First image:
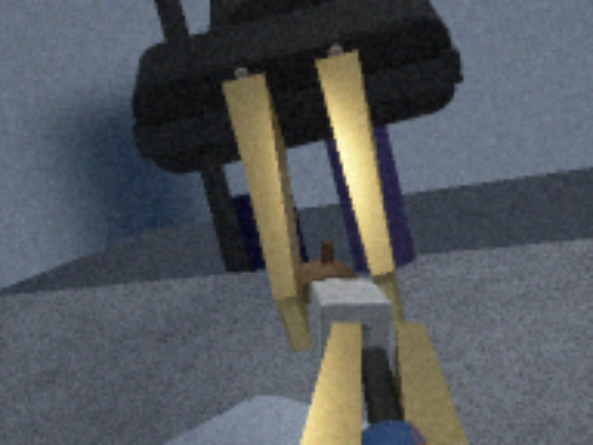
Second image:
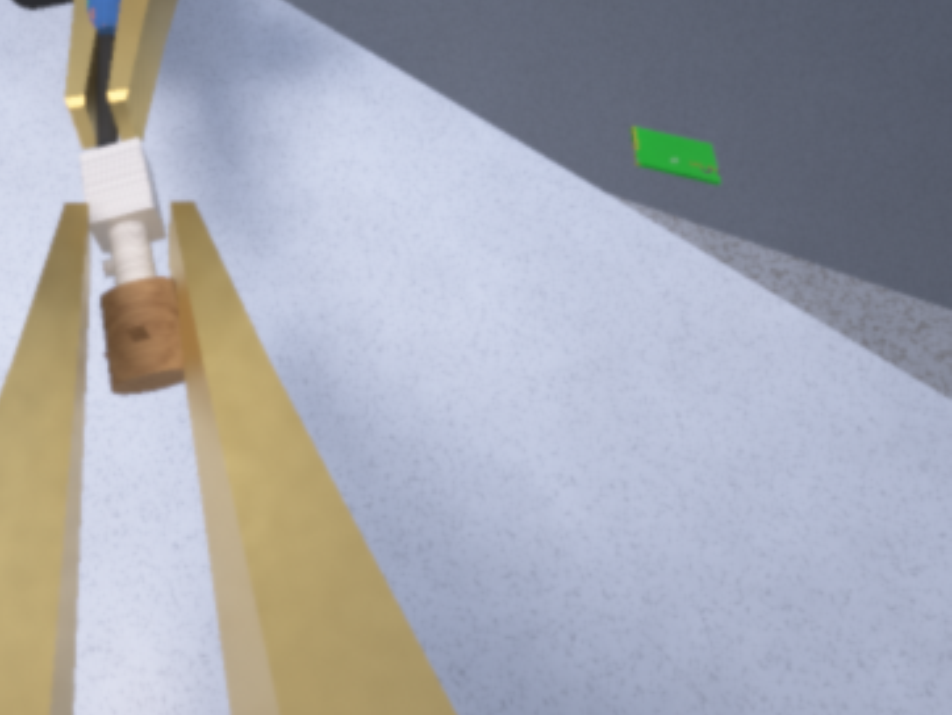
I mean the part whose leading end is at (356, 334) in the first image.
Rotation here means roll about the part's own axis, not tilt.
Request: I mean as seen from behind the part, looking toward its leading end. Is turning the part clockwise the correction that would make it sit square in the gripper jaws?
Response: Yes
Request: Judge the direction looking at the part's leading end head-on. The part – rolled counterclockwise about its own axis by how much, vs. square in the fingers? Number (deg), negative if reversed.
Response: -15.0
